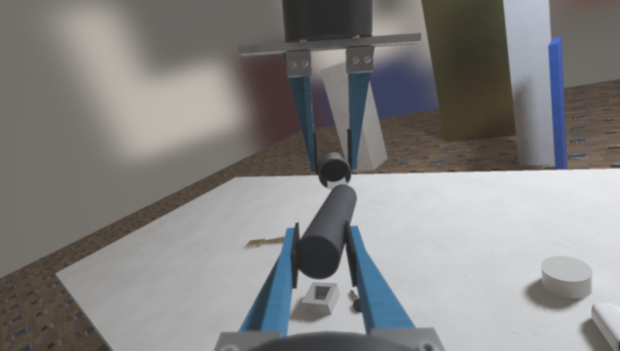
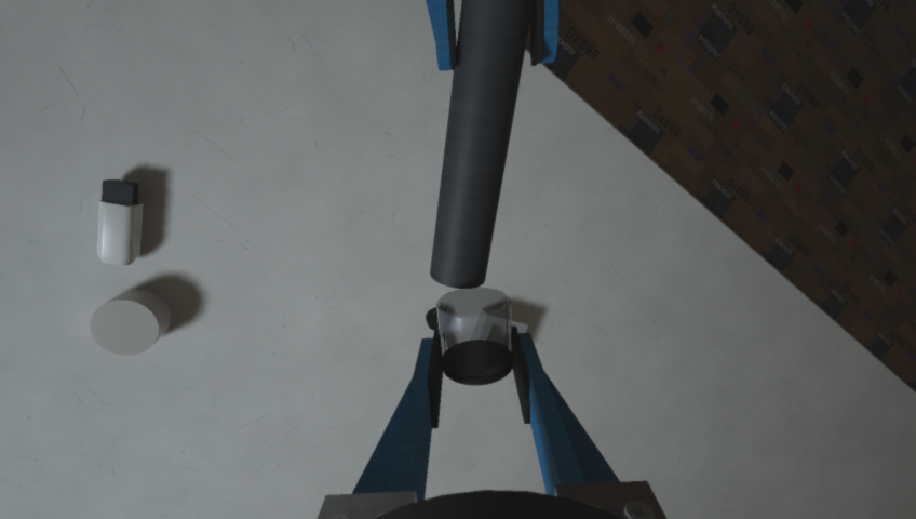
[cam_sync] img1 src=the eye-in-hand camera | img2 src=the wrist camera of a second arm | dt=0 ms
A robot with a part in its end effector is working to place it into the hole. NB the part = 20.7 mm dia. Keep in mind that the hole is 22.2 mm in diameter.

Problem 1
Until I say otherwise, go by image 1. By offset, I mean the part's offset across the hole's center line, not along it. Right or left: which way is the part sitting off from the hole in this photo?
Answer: right
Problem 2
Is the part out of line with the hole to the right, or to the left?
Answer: right
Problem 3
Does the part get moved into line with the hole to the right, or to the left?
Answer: left
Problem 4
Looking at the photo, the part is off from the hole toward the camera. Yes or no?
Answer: No
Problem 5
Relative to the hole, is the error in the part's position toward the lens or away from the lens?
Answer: Away from the lens
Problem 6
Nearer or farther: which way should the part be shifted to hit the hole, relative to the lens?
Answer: Nearer
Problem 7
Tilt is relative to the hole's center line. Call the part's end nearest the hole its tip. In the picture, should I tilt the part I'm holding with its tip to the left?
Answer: Yes
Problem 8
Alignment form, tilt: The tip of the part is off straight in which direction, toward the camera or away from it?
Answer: The tip is off straight by 7° away from the camera.
